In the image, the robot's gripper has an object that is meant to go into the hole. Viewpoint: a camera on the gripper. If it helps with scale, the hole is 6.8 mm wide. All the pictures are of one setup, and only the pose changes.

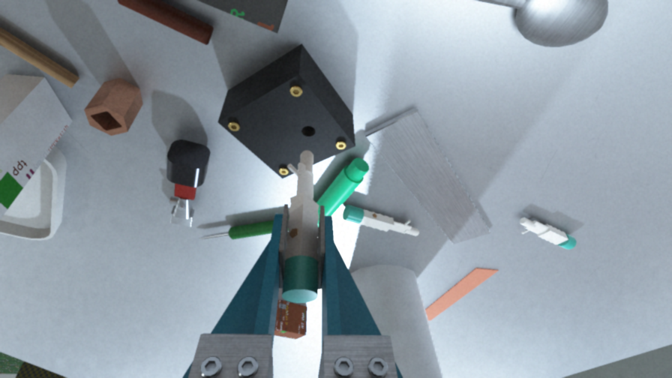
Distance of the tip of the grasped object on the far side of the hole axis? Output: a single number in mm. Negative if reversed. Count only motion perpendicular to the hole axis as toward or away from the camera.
0
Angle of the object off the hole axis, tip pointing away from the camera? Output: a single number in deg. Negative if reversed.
0
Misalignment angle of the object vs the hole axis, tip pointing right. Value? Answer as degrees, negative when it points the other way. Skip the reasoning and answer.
0
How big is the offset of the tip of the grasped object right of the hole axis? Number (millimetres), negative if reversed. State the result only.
0
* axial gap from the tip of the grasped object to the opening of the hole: 16 mm

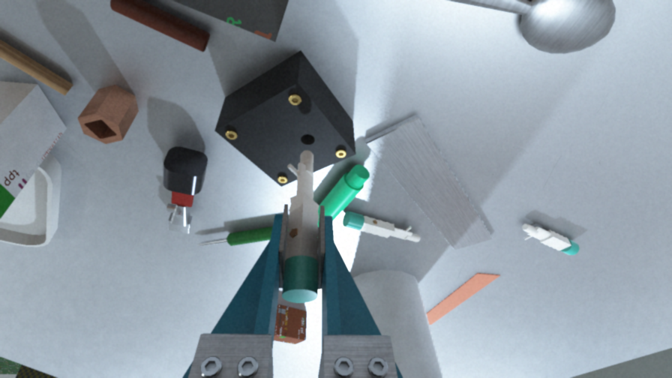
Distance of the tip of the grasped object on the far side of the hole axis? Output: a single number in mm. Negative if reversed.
0
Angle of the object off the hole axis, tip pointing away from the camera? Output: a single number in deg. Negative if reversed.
0
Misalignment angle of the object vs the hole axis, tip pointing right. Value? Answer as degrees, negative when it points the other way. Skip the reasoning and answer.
0
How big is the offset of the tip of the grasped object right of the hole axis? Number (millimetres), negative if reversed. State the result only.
0
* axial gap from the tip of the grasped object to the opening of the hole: 10 mm
